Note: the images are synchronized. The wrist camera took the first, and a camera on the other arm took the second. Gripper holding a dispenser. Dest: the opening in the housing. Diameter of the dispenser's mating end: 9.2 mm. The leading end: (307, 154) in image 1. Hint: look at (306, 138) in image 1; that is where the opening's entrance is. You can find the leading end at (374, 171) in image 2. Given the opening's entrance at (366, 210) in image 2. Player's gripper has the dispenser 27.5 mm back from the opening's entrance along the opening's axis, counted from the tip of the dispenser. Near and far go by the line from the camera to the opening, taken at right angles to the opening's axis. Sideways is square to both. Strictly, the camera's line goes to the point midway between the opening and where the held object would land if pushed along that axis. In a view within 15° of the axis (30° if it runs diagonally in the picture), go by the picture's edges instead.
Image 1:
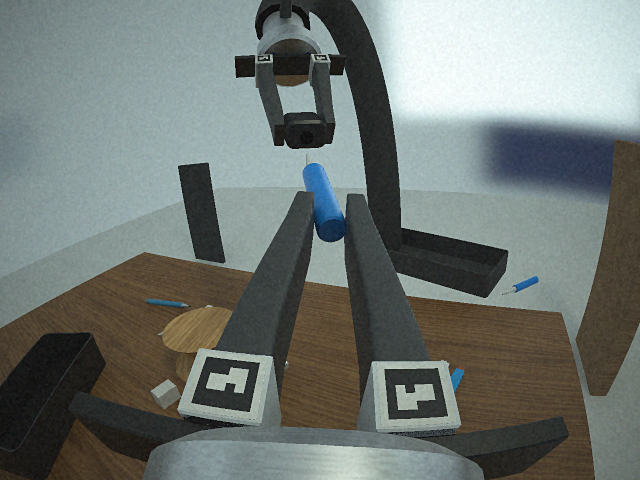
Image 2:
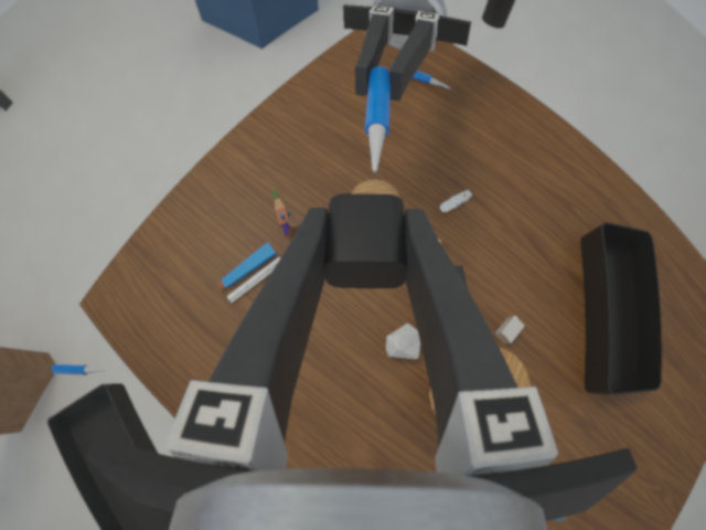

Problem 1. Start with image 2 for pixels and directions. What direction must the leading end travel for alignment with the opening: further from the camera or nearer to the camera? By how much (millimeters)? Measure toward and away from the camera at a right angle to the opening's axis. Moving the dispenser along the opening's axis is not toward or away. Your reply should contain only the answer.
4.1 mm nearer
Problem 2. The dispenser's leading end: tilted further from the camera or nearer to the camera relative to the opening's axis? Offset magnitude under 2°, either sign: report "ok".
ok
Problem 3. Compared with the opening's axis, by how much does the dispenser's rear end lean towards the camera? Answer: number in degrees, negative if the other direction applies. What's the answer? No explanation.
-1
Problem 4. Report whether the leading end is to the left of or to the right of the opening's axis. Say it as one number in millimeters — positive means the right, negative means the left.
3.7
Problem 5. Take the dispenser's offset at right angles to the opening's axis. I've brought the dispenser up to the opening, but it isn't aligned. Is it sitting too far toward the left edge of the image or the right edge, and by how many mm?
The right edge, 3.7 mm
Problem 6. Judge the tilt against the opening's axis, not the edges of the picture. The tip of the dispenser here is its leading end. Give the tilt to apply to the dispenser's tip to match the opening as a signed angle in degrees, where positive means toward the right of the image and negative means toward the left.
+3°
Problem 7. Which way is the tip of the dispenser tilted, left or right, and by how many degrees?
Left, 3 degrees
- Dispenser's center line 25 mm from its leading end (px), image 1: (312, 168)
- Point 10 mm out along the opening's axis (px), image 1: (308, 141)
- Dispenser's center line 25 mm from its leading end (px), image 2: (376, 138)
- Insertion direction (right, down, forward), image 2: [-0.03, 0.87, -0.49]
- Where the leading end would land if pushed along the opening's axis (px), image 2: (375, 215)
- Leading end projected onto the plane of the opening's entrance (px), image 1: (301, 143)
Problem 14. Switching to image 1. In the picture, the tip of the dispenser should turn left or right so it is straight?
left
